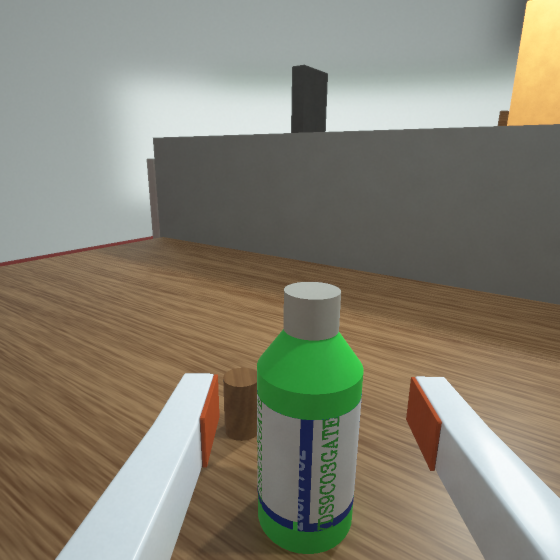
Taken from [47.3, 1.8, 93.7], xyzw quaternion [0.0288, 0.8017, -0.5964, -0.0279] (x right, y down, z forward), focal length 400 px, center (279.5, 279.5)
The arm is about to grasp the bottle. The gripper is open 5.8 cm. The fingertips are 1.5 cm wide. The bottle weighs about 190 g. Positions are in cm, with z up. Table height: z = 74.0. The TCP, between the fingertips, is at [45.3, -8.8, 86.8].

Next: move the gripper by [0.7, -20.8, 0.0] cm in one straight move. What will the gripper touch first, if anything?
The bottle

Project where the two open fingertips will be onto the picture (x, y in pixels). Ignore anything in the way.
[227, 249] and [300, 250]

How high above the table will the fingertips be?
12.8 cm

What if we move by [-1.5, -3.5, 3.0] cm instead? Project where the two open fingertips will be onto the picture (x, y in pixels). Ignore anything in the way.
[263, 271] and [420, 273]
